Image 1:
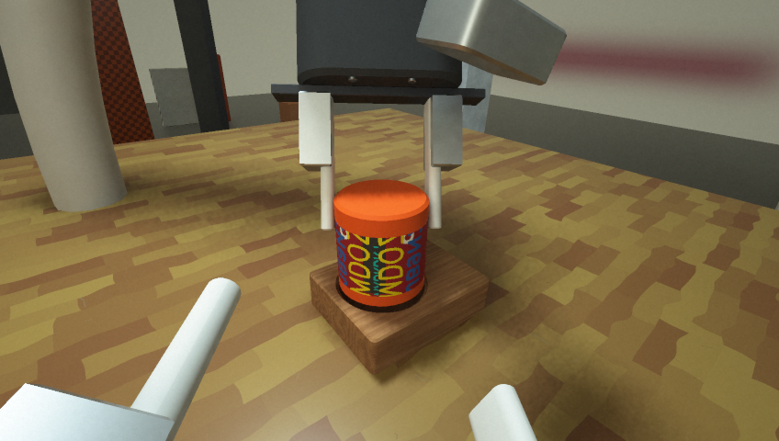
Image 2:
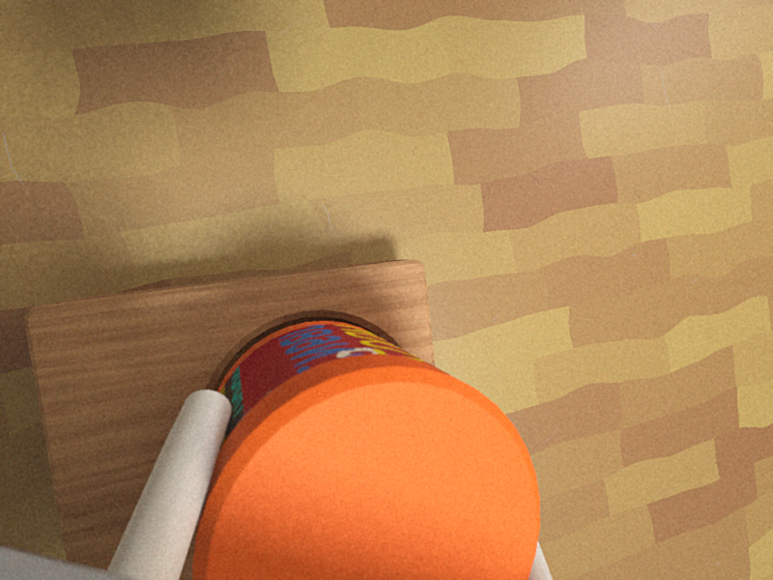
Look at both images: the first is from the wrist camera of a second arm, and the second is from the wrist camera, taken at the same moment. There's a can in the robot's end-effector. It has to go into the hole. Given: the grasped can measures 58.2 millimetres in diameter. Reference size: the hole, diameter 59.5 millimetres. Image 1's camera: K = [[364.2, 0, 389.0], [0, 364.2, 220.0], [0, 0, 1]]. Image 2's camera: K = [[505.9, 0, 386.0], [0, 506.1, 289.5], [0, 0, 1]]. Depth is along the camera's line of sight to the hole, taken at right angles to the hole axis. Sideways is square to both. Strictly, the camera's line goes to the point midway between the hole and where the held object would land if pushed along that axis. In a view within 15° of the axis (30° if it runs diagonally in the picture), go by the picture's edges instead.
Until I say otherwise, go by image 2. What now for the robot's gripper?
It's lined up and straight, so push it straight in.
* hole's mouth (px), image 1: [381, 281]
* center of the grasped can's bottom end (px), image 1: [381, 280]
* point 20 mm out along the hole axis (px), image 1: [382, 256]
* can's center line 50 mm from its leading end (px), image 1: [381, 215]
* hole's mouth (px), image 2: [318, 423]
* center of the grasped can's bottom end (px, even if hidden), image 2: [319, 424]
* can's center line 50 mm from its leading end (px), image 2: [366, 510]
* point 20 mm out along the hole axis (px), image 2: [330, 448]
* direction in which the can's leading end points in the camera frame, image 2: [-0.30, -0.06, 0.95]
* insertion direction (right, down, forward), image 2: [-0.28, -0.05, 0.96]
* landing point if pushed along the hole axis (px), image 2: [318, 423]
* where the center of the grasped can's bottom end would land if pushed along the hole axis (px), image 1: [381, 281]
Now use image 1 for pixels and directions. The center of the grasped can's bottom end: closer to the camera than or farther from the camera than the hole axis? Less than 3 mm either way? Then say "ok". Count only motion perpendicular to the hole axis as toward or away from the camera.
ok
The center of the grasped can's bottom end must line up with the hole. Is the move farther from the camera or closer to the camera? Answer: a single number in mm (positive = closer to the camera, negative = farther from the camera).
-0.1
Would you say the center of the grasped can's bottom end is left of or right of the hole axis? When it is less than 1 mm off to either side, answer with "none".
none
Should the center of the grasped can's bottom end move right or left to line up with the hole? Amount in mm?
right, 0.1 mm
